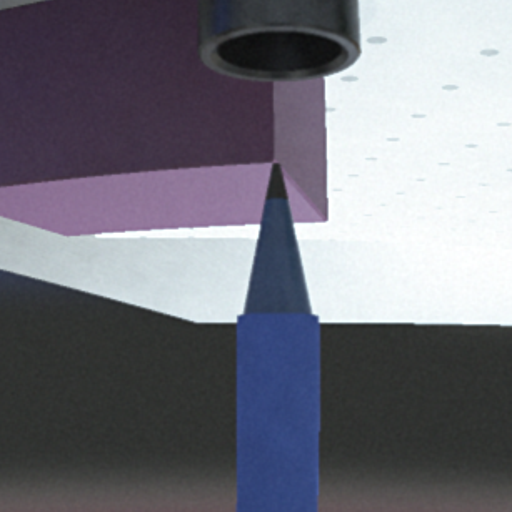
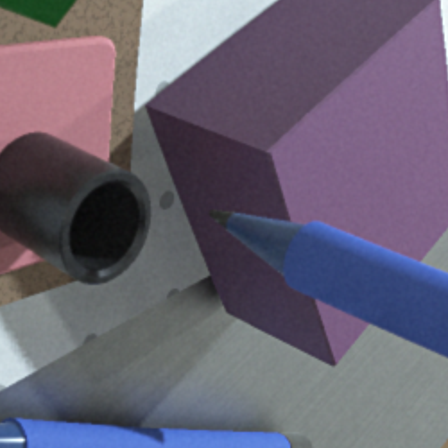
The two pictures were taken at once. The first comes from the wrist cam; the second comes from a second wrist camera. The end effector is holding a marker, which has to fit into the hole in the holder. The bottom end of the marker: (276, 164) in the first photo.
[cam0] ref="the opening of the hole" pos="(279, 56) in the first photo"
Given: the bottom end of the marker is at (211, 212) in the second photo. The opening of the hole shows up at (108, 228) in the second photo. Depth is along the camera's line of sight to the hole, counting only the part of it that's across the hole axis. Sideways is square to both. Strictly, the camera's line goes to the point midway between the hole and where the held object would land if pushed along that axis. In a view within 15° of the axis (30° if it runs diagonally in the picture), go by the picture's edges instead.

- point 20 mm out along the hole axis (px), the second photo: (188, 271)
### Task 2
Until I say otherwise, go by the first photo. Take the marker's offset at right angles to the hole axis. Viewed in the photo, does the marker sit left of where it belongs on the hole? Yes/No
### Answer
Yes
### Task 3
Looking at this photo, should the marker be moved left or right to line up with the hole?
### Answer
It should be moved right.
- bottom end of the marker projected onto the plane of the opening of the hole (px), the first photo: (275, 92)
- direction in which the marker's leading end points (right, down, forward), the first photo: [0.00, -0.99, -0.10]
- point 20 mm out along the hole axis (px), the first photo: (282, 209)
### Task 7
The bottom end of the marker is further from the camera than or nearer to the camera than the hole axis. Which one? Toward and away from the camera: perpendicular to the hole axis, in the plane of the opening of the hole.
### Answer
further
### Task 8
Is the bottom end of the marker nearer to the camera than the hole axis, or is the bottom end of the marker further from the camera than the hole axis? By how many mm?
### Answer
further, 14.4 mm
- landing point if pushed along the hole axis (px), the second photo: (169, 193)
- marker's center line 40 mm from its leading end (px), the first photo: (277, 450)
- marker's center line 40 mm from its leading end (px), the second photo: (404, 297)
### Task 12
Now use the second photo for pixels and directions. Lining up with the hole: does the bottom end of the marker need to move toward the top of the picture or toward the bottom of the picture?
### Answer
down
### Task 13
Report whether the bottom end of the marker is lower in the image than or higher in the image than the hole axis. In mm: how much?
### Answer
higher, 10.2 mm
